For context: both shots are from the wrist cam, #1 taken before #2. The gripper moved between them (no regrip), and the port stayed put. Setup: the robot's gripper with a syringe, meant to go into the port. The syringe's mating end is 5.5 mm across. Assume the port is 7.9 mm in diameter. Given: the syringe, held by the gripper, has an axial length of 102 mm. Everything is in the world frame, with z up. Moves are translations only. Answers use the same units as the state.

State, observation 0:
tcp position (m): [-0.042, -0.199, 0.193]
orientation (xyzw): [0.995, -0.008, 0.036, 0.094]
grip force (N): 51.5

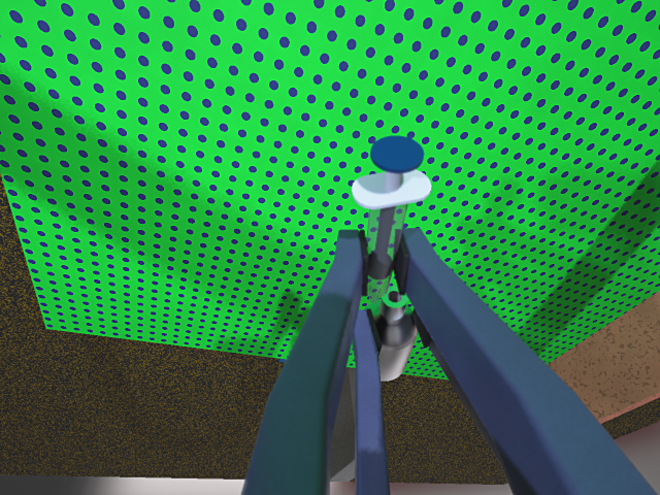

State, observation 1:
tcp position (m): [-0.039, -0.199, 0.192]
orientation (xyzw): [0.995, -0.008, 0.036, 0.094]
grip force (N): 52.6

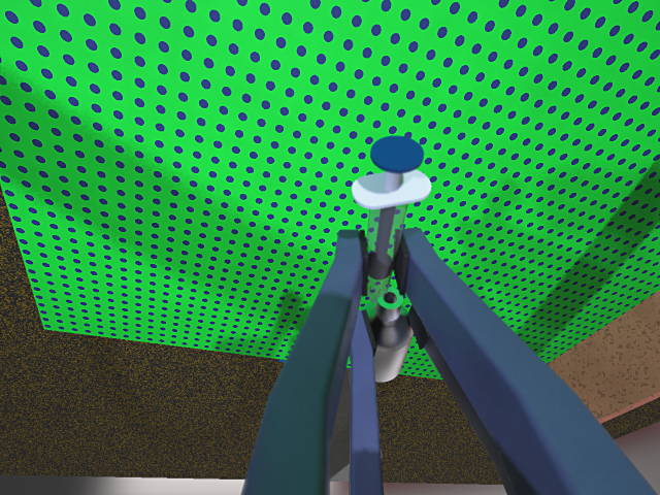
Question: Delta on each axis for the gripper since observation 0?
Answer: [0.003, 0.000, -0.001]

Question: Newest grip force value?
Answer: 52.6 N
